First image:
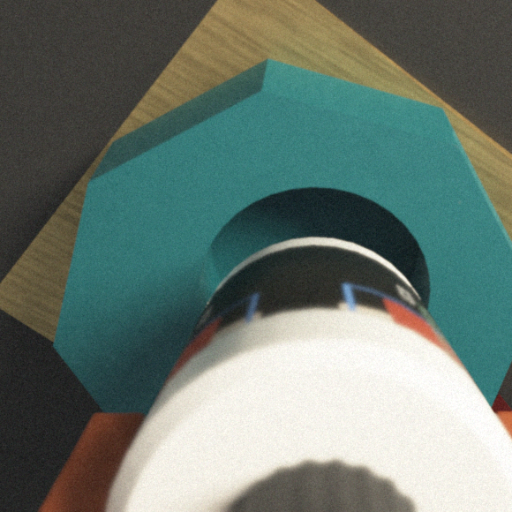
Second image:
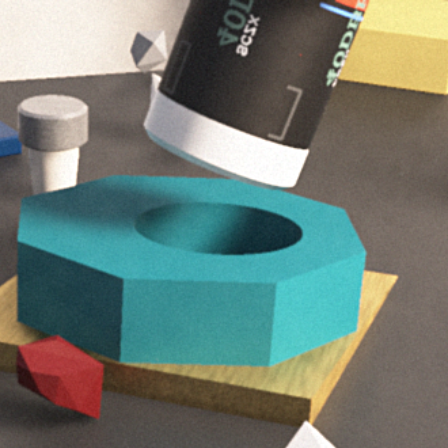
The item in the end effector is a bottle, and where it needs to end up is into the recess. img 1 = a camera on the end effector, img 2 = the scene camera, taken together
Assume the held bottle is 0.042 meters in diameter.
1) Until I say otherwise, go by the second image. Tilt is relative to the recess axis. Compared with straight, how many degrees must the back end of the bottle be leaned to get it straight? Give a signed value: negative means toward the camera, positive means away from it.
-6.5°
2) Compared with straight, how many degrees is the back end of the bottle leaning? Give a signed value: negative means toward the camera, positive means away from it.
+6.5°
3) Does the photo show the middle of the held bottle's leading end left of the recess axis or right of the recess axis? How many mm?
left, 1.6 mm
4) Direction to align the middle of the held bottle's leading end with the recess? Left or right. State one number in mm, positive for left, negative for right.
-1.6
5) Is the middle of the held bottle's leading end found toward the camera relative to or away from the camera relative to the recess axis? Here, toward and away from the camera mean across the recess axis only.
toward
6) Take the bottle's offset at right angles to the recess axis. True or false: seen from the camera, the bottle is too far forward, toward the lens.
True
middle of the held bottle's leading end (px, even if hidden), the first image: (314, 352)
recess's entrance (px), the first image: (314, 293)
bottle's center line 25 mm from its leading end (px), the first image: (316, 395)
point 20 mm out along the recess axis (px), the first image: (314, 350)
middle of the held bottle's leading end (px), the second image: (216, 160)
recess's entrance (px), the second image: (218, 227)
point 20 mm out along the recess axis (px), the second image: (223, 153)
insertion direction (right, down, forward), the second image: [-0.05, 0.89, 0.45]
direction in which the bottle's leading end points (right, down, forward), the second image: [-0.36, 0.87, 0.34]
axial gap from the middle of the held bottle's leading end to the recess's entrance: 18.1 mm
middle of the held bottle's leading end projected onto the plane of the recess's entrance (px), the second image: (212, 228)
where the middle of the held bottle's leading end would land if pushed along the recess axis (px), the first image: (315, 301)
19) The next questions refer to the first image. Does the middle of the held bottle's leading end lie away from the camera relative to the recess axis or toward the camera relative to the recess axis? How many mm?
away, 1.8 mm
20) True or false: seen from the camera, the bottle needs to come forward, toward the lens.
True
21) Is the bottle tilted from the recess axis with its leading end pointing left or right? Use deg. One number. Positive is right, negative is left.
-0.7
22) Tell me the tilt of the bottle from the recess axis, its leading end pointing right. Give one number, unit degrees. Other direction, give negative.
-0.7
